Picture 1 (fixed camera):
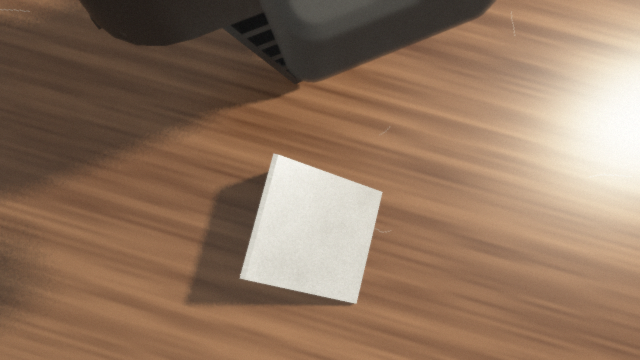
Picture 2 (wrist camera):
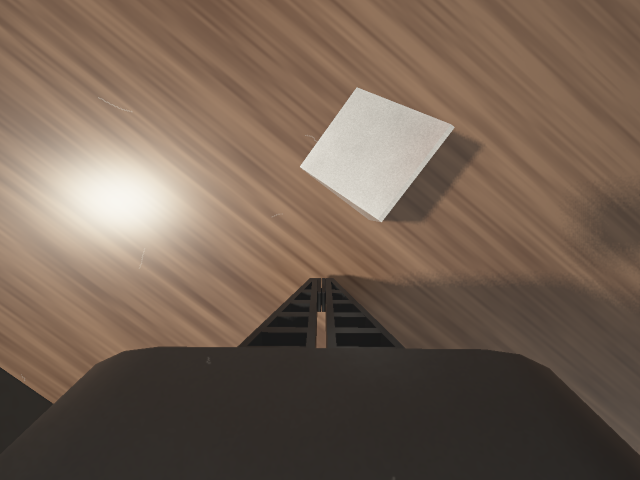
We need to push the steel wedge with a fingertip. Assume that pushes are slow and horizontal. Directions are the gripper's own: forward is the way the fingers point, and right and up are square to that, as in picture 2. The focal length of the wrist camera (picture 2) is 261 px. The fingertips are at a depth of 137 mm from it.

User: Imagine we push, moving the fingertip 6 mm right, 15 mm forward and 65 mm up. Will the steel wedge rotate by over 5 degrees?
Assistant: Yes

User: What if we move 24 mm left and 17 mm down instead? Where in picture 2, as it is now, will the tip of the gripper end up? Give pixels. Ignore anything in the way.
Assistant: [278, 314]

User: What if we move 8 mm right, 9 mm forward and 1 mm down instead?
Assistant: [335, 280]

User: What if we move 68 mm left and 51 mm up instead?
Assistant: [174, 187]

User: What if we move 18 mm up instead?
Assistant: [321, 255]

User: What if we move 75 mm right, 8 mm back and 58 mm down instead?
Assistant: [454, 385]
